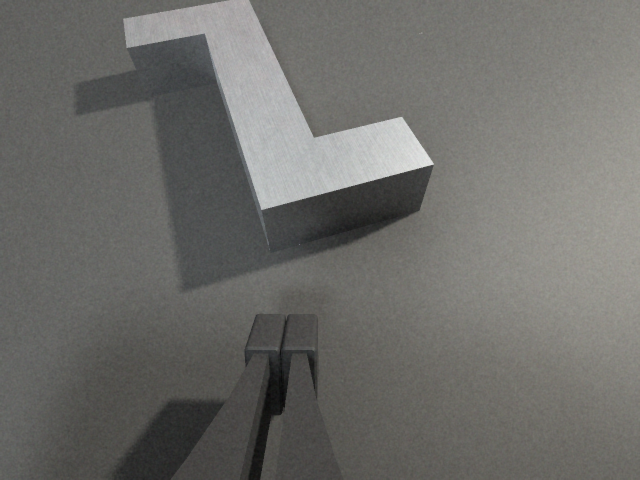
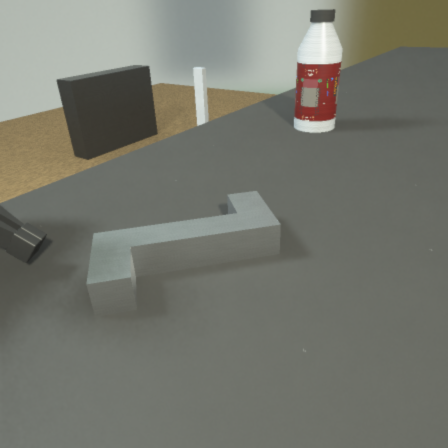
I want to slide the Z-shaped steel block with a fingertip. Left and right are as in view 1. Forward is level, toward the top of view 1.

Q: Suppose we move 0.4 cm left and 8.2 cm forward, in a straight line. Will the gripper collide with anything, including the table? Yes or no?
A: Yes

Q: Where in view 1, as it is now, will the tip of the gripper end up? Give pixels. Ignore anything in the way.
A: (286, 131)

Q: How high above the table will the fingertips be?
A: 1.7 cm
